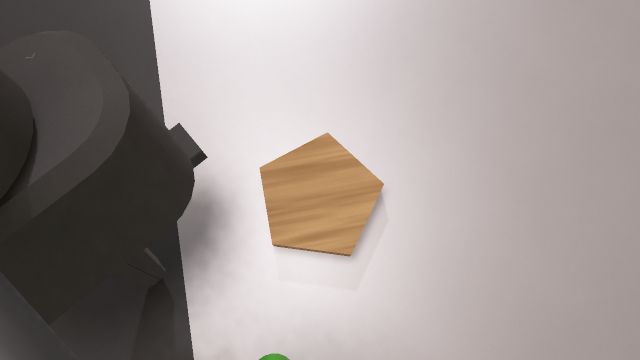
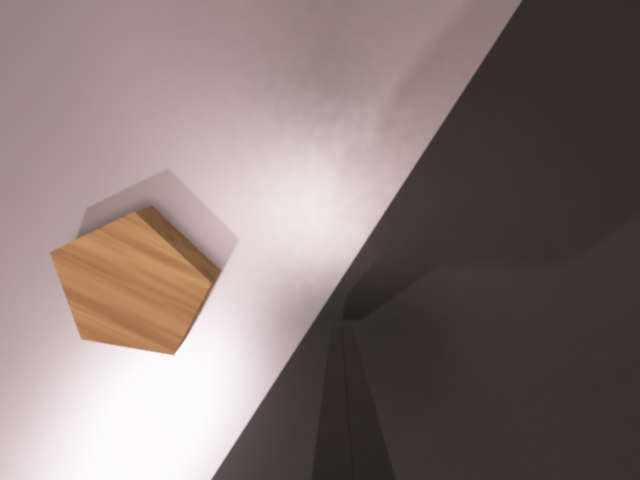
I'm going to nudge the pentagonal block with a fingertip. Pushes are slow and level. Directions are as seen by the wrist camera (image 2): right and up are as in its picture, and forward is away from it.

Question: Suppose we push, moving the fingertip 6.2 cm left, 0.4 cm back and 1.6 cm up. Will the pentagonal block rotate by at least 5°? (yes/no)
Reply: no
